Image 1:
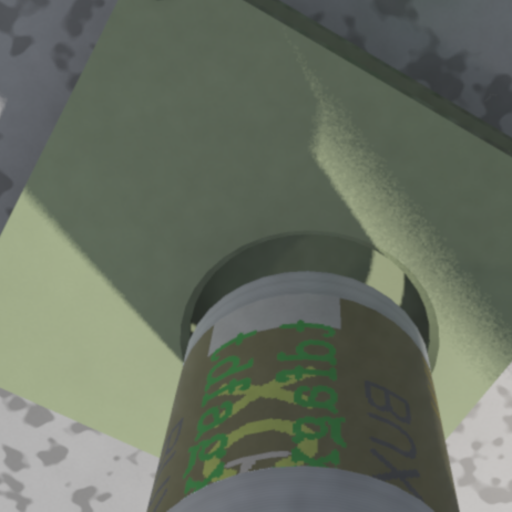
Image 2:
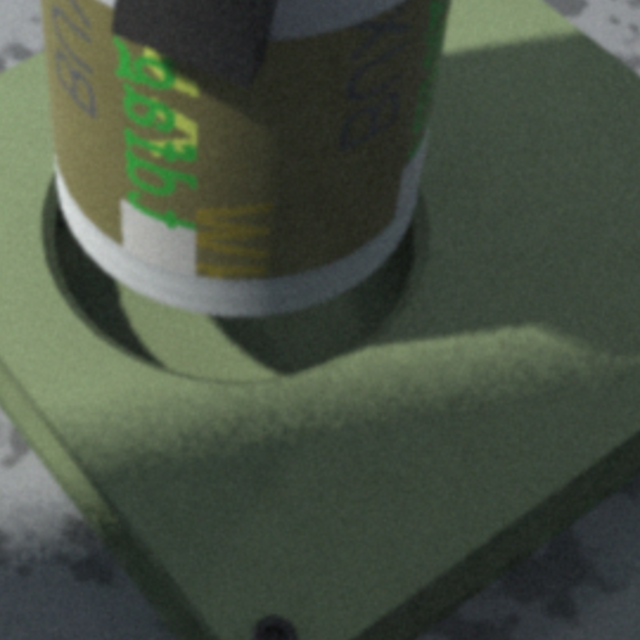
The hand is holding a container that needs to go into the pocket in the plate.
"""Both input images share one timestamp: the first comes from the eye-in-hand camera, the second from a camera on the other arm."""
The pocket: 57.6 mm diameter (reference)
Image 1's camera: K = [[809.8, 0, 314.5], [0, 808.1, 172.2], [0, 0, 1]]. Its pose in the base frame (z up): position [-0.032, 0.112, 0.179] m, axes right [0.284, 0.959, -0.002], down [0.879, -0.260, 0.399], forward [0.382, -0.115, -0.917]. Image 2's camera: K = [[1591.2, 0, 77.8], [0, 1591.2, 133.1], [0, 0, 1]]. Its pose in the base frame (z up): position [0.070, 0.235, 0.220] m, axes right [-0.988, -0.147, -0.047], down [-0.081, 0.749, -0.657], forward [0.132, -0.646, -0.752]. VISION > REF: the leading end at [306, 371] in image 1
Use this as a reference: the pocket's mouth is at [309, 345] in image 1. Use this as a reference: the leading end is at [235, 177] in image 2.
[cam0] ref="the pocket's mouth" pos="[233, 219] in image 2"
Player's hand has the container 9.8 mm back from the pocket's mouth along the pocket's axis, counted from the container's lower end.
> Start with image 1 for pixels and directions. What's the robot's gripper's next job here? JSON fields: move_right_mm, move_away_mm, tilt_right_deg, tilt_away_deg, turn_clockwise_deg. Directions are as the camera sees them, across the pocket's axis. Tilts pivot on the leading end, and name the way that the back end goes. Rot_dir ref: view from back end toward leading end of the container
{"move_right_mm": 0.6, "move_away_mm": -0.3, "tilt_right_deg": 0, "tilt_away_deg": 0, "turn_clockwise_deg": 0}
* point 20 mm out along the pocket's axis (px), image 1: [308, 400]
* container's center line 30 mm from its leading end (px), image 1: [304, 469]
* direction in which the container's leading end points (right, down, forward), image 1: [0.00, -0.40, 0.92]
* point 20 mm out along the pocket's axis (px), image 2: [237, 137]
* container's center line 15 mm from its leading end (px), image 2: [237, 112]
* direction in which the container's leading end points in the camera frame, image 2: [0.05, 0.66, 0.75]
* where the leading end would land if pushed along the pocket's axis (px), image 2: [233, 216]
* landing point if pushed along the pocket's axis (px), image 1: [307, 346]
